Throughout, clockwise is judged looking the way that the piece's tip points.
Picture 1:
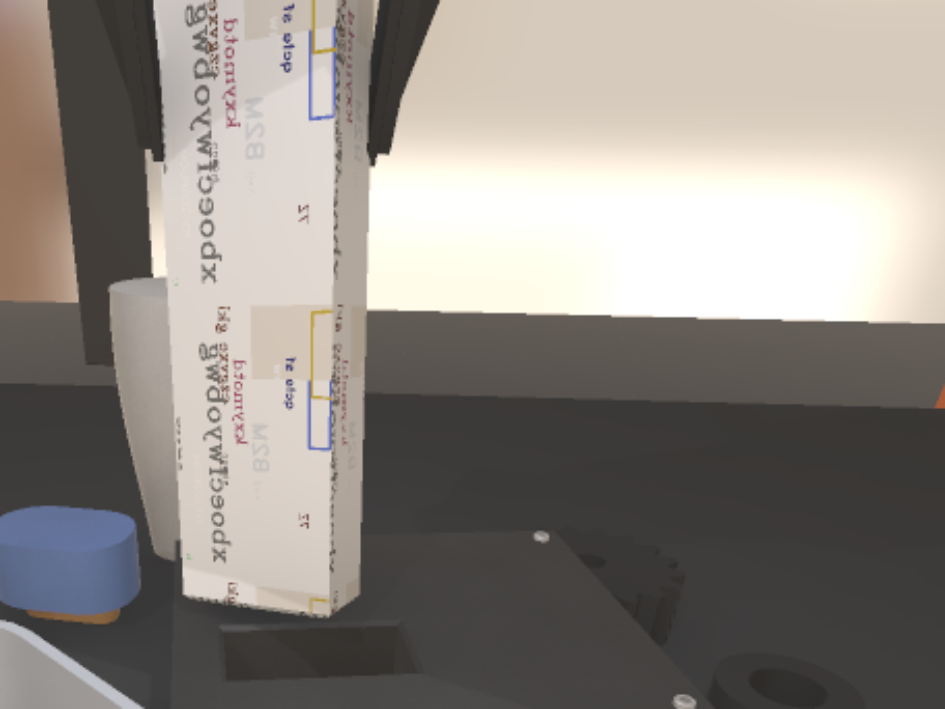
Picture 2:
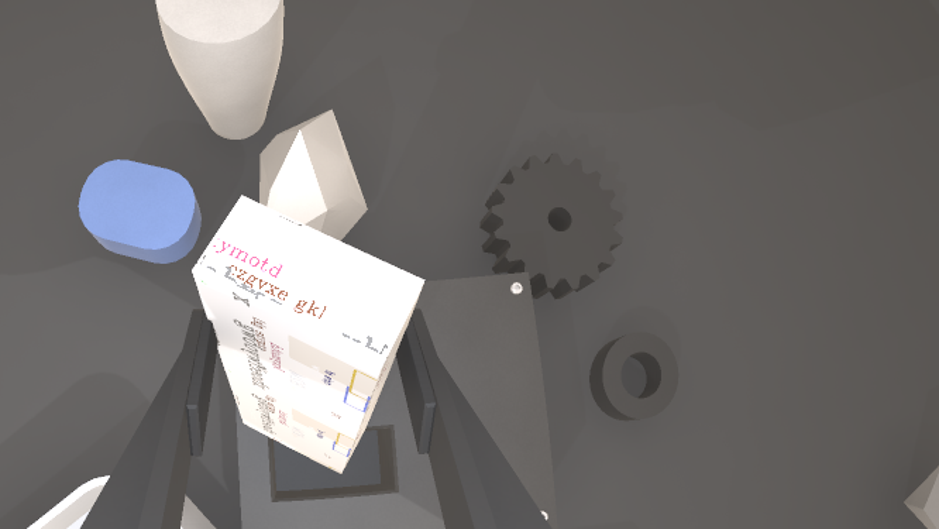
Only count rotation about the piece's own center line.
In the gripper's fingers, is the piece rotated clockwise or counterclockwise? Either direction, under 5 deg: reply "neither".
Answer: clockwise

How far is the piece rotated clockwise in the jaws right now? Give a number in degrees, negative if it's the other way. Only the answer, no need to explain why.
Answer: 28.7
